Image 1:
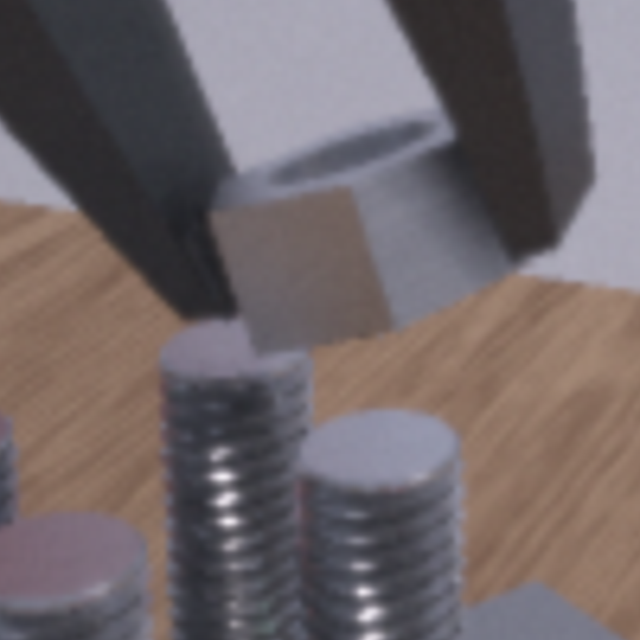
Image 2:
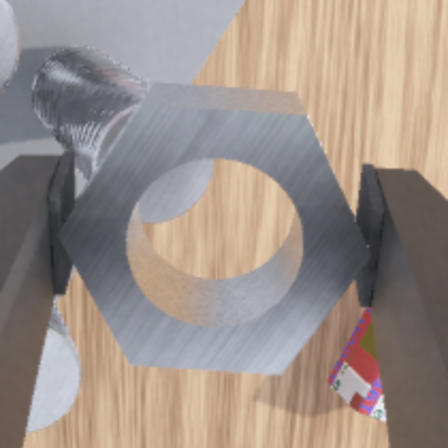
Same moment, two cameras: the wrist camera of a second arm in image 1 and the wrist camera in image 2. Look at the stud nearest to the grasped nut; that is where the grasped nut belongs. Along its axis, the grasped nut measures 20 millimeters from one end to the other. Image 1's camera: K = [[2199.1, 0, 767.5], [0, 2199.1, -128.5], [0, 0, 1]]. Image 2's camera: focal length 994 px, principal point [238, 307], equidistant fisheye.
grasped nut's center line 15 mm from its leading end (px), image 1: [363, 189]
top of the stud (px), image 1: [378, 444]
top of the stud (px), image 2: [155, 163]
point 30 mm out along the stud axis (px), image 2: [205, 210]
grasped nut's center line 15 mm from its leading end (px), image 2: [215, 233]

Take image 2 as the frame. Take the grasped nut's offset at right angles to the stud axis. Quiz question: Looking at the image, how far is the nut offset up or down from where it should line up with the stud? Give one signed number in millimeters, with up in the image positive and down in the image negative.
-1.3 mm

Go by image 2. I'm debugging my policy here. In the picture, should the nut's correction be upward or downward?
Upward
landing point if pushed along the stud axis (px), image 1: [398, 452]
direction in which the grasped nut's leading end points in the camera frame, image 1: [0.28, 0.95, 0.10]
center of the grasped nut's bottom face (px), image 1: [396, 291]
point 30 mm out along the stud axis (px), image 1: [375, 245]
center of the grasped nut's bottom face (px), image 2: [216, 205]
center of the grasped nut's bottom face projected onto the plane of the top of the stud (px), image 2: [175, 169]

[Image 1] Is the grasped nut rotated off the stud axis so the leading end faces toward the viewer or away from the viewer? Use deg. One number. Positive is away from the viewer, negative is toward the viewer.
-9

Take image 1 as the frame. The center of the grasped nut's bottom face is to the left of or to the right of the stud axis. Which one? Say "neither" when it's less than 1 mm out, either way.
right
